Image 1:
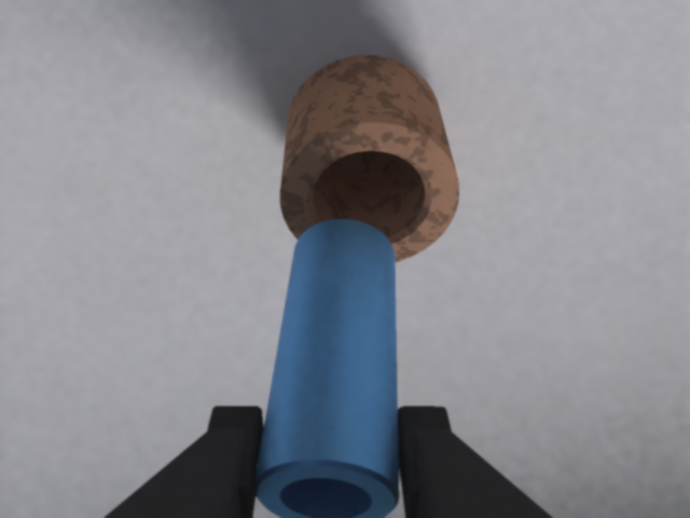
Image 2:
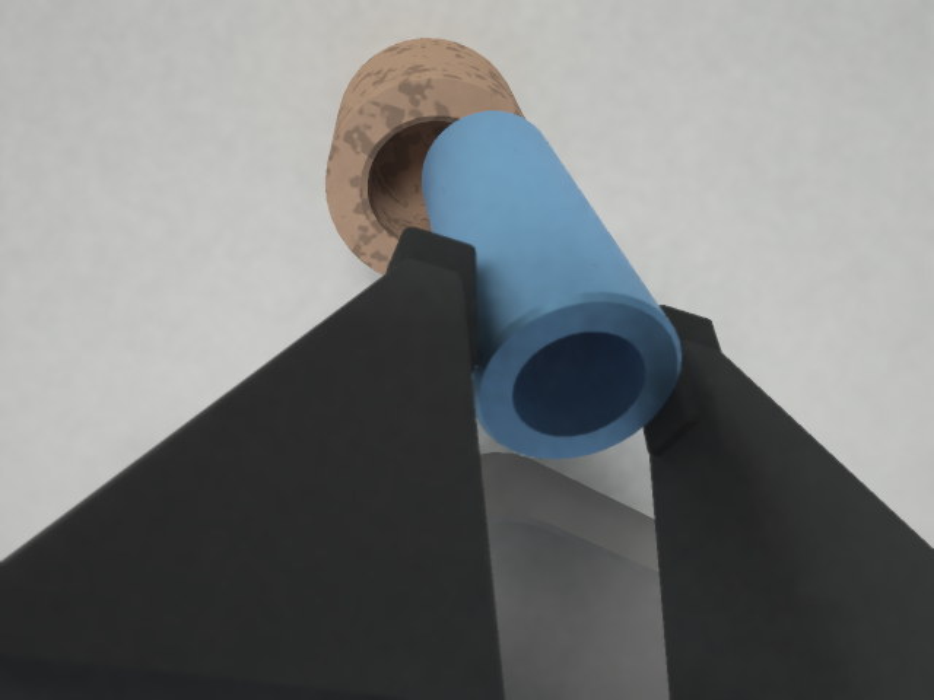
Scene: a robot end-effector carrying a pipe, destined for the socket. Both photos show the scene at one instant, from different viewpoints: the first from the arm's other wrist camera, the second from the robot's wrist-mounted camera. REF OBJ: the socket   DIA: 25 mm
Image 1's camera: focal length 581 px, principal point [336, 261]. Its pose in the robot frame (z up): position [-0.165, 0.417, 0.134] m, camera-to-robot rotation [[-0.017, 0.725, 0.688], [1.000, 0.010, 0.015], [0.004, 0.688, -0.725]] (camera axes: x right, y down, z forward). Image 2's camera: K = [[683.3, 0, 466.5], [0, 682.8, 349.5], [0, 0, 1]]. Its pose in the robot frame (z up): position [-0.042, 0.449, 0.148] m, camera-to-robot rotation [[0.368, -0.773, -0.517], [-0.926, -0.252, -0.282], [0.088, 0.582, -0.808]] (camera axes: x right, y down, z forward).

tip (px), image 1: [344, 258]
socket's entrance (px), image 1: [369, 202]
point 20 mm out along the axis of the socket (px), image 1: [373, 264]
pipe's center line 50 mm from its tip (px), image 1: [327, 474]
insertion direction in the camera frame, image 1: [0.00, -0.69, 0.73]
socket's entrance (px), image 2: [436, 192]
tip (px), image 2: [488, 178]
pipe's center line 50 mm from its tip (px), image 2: [568, 363]
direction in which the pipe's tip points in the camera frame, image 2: [-0.15, -0.60, 0.79]
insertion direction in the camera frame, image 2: [-0.09, -0.58, 0.81]
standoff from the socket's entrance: 9 mm
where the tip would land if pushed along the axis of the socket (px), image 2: [482, 159]
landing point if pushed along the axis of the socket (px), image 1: [343, 231]
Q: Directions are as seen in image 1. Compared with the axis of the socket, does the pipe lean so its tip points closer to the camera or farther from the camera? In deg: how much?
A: 0 deg
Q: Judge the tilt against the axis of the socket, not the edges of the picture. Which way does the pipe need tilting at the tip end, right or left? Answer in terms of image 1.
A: Left
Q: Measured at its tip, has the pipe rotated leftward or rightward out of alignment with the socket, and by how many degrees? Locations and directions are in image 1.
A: Rightward, 4°
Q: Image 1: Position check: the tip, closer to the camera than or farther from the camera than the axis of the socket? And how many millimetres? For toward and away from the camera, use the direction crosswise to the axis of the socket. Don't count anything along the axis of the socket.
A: farther, 8 mm
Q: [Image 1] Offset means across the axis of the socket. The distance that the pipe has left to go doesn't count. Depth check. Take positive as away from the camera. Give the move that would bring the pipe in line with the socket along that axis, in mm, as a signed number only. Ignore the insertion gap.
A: -8
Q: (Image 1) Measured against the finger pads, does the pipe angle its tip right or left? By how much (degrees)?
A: right, 4 deg
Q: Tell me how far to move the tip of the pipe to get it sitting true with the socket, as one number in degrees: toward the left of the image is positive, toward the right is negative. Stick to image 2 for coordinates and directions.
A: -3°
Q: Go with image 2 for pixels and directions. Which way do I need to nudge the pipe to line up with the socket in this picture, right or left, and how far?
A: Left, 9 mm
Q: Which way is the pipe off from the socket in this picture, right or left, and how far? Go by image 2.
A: Right, 9 mm
